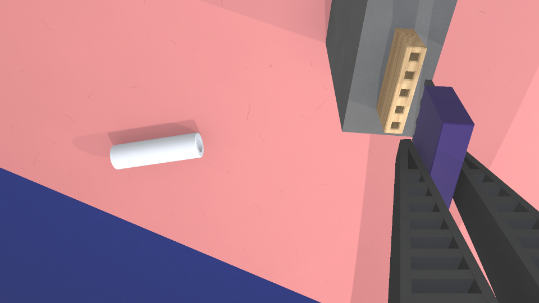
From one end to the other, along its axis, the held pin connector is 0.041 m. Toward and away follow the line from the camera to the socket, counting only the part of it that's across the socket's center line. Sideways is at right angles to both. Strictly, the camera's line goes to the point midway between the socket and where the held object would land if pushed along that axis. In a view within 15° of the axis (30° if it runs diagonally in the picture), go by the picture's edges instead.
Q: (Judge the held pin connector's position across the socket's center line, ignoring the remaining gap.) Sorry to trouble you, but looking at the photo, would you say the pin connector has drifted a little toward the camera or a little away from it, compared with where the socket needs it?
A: away
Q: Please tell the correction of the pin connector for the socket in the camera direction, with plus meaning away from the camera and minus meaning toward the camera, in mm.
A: -5 mm
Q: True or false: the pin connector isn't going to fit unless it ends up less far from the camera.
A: True
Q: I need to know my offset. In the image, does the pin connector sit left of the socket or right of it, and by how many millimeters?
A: Right of it, 1 mm
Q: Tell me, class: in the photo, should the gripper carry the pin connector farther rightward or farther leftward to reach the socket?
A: It should carry it farther leftward.
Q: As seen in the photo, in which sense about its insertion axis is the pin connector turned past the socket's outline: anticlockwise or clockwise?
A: anticlockwise
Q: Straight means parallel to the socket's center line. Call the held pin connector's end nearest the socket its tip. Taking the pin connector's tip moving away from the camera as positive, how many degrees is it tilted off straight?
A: 5.0°
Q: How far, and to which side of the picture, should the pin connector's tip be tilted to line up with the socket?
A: 2.1° to the left
